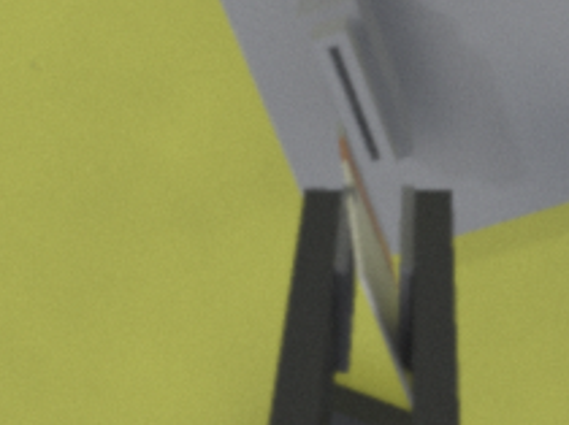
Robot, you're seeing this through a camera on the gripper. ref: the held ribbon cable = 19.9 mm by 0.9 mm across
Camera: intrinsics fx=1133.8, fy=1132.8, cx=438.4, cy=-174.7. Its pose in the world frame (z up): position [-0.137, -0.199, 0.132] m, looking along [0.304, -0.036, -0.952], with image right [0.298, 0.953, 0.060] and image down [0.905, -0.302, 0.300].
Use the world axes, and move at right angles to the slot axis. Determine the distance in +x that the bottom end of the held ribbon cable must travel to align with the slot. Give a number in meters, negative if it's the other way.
-0.0033

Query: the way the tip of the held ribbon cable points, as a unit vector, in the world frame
[0.05, -0.11, -0.99]

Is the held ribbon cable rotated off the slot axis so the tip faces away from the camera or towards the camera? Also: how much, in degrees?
away, 5°

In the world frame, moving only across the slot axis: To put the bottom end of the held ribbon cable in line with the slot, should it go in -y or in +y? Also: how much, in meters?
-y, 0.0002 m

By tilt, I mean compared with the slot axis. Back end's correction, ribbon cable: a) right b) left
b

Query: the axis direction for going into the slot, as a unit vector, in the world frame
[0.00, 0.00, -1.00]

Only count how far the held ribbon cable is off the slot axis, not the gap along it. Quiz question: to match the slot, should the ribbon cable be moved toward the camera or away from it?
Toward it

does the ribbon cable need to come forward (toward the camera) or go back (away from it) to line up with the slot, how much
forward, 3.0 mm

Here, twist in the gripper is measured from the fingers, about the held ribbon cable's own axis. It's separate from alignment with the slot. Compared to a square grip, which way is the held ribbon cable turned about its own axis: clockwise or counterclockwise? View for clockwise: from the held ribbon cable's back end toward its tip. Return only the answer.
counterclockwise

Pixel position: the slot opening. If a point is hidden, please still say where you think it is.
[355, 105]

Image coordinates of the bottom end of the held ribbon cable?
[363, 185]

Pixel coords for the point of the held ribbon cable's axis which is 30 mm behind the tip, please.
[386, 327]

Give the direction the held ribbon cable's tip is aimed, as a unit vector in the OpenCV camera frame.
[-0.15, -0.22, 0.96]

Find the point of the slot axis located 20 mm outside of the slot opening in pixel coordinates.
[353, 187]

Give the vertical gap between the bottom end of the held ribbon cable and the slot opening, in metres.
0.0151 m

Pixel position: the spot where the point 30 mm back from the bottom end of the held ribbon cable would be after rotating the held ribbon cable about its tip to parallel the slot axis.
[362, 348]

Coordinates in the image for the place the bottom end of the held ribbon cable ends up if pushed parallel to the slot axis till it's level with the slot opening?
[364, 123]

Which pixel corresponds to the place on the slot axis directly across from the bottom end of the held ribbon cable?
[354, 165]
